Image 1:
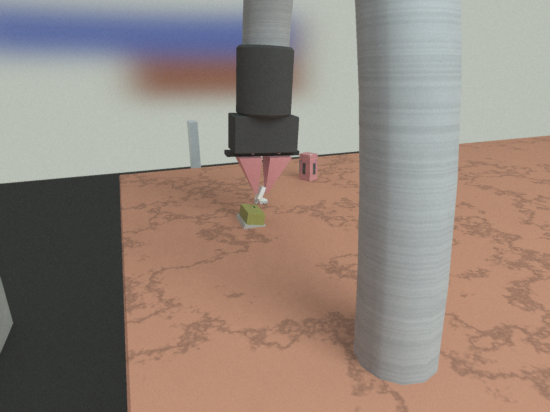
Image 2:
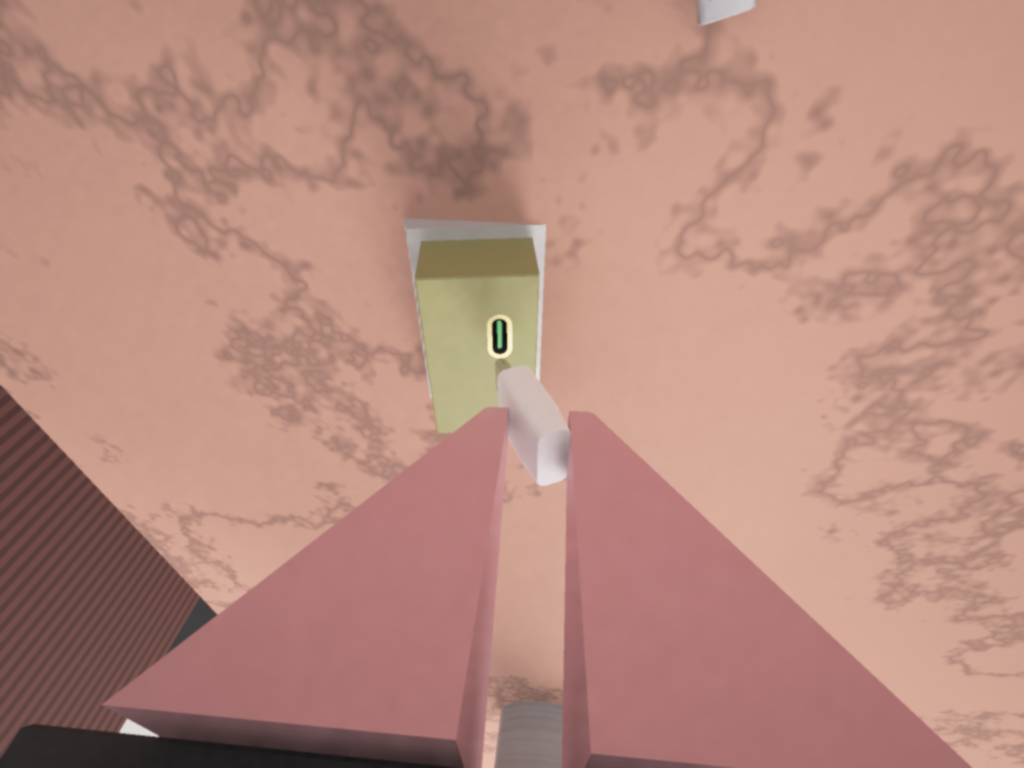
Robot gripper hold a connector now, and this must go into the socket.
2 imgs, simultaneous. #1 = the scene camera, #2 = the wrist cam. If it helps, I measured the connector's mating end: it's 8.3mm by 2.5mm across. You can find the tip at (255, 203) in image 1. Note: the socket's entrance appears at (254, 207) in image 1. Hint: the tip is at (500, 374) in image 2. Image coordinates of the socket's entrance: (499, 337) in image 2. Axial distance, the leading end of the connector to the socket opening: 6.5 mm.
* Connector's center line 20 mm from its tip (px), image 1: (261, 189)
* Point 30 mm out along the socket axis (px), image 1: (257, 185)
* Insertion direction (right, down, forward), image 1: [-0.16, 0.95, 0.26]
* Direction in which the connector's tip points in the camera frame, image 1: [-0.41, 0.91, 0.07]
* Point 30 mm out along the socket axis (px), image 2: (507, 449)
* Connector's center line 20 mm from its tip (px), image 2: (541, 439)
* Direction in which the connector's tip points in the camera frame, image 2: [-0.35, -0.56, 0.75]
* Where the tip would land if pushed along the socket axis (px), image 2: (499, 353)
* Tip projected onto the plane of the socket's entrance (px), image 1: (254, 208)
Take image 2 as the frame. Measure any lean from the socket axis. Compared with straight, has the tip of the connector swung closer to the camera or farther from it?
farther
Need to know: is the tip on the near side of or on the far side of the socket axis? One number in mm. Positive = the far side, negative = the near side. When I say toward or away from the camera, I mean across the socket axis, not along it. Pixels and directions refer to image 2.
4
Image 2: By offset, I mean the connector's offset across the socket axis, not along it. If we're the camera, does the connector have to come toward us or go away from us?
toward us
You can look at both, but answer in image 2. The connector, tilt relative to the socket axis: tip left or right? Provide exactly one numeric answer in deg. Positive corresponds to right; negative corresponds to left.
-18
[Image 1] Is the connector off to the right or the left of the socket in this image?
The right
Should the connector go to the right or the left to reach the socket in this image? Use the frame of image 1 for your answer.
The left
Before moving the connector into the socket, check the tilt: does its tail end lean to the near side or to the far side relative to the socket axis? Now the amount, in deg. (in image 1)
Far side, 10°
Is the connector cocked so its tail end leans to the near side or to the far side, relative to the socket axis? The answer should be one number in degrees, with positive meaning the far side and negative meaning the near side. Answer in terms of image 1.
10
